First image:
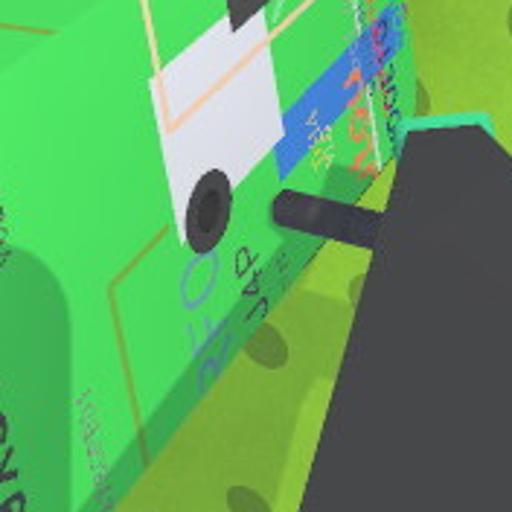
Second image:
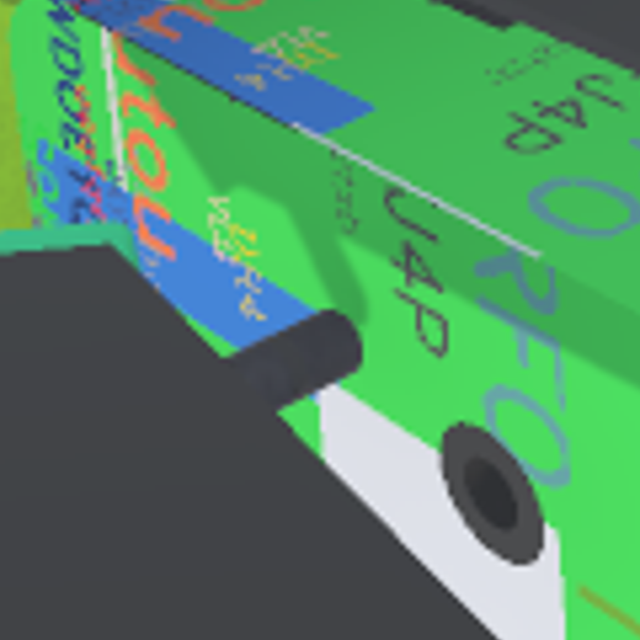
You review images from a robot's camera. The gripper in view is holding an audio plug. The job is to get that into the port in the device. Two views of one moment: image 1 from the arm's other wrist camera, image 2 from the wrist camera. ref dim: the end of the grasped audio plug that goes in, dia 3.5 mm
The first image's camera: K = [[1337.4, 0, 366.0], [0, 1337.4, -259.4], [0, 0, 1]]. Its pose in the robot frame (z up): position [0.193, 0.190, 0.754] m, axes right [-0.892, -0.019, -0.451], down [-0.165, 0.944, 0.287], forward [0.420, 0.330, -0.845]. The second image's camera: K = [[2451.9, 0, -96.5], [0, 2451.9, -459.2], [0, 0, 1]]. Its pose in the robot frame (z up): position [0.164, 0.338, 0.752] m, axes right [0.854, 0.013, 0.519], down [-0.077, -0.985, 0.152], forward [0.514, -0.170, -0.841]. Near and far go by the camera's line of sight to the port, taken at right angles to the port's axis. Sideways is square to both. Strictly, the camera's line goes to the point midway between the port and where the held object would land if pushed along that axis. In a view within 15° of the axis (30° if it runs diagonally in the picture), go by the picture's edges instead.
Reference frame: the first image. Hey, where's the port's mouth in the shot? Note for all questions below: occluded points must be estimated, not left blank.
(208, 211)

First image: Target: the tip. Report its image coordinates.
(278, 206)

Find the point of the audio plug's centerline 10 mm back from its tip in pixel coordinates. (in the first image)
(369, 229)

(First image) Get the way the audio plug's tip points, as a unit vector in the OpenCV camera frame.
[-0.88, -0.05, 0.47]

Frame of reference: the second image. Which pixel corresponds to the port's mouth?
(491, 493)

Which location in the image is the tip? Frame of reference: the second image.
(347, 337)

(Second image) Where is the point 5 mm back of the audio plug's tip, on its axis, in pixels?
(274, 372)

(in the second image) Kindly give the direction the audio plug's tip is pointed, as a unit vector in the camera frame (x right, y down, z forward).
[0.84, -0.20, 0.50]

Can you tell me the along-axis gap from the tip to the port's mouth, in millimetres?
1.1 mm

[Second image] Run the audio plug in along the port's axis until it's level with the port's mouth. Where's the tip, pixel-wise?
(363, 328)

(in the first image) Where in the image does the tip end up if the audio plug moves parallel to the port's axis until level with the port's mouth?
(268, 204)

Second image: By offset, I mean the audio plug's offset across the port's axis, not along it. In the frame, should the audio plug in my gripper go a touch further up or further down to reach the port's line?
down

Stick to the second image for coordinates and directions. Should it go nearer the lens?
Yes

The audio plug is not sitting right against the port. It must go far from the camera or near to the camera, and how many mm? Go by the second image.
Near to the camera, by 3.0 mm.
